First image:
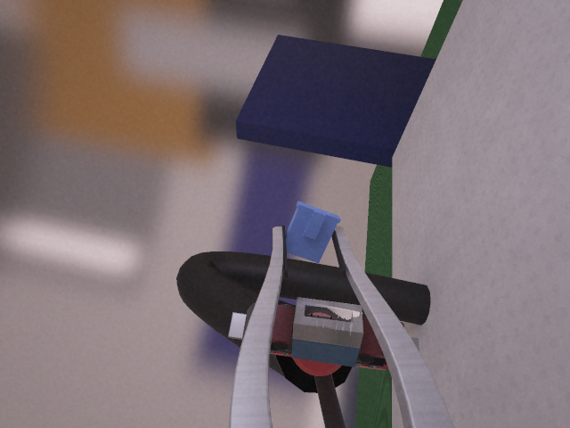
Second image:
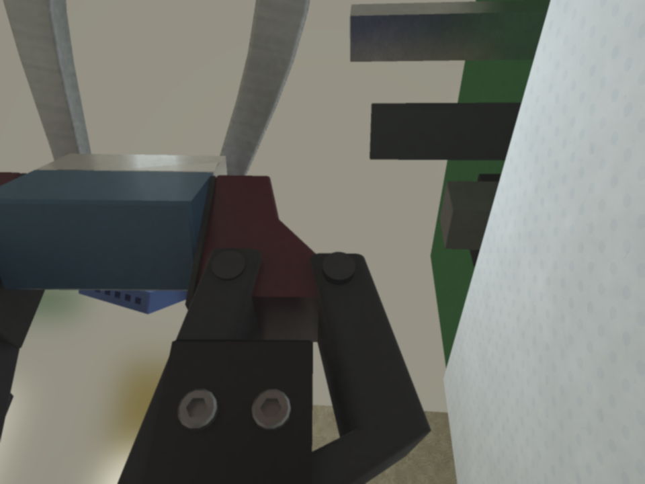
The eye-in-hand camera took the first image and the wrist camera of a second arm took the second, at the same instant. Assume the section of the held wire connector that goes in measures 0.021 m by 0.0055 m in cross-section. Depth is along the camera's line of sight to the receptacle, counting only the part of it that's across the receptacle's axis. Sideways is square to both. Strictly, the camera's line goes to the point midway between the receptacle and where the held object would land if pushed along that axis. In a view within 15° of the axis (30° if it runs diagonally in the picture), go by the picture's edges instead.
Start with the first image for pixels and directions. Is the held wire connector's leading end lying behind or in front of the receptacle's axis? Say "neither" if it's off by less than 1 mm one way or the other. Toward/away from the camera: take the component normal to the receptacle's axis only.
behind
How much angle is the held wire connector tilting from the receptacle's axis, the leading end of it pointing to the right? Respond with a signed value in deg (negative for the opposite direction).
-18
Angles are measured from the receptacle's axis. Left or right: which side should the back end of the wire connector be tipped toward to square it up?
Left
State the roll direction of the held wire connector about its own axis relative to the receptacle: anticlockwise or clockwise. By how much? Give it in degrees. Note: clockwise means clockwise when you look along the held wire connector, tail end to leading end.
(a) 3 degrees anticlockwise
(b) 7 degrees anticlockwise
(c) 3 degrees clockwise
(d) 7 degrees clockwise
b
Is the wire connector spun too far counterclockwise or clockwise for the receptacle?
Counterclockwise
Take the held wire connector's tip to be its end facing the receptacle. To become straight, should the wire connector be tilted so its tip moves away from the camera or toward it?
It should be tilted so its tip moves away from the camera.
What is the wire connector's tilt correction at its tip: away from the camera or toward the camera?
The tip needs 19° away from the camera.
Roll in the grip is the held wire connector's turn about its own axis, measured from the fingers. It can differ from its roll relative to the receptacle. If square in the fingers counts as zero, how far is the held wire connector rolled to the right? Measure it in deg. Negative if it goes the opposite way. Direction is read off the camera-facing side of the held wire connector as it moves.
-1
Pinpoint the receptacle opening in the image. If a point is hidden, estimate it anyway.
[328, 313]
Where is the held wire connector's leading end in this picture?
[299, 254]
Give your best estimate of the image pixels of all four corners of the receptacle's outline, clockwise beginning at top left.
[305, 304], [352, 311], [353, 322], [304, 316]
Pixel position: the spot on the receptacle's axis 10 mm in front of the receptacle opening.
[330, 298]
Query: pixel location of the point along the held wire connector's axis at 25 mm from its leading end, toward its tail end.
[318, 212]
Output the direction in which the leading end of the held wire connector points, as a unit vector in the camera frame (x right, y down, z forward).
[-0.36, 0.89, 0.28]
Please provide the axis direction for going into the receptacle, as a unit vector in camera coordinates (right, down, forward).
[-0.01, 0.84, 0.55]
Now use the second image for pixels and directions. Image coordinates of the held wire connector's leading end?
[112, 293]
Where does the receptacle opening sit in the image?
[153, 190]
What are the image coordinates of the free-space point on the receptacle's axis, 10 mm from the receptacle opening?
[168, 176]
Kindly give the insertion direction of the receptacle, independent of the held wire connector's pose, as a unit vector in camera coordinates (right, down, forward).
[0.01, 0.42, -0.91]
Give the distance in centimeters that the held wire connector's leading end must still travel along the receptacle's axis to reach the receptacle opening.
0.71 cm
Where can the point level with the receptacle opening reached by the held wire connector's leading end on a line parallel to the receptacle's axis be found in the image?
[99, 309]
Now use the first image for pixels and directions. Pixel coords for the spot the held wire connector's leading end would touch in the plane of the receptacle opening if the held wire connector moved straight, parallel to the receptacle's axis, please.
[298, 264]
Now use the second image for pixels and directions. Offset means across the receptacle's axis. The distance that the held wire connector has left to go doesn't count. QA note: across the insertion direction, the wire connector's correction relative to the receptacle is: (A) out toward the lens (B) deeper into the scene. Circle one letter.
A
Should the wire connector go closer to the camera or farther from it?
Closer
